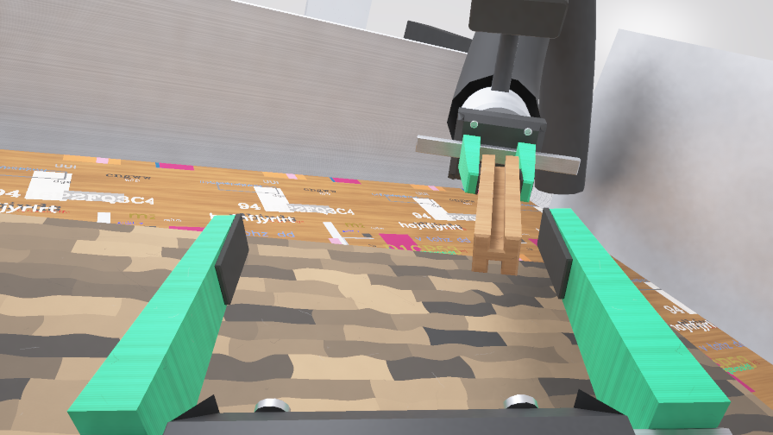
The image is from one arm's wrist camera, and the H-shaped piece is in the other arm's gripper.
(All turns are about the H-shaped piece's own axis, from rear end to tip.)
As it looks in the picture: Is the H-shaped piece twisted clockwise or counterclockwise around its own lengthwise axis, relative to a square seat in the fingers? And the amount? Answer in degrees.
6.1 deg counterclockwise
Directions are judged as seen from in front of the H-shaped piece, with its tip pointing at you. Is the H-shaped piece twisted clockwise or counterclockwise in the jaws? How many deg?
6.1 deg counterclockwise
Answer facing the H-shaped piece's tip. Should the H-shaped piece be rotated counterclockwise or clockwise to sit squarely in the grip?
clockwise
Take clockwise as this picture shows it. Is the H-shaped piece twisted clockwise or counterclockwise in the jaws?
counterclockwise
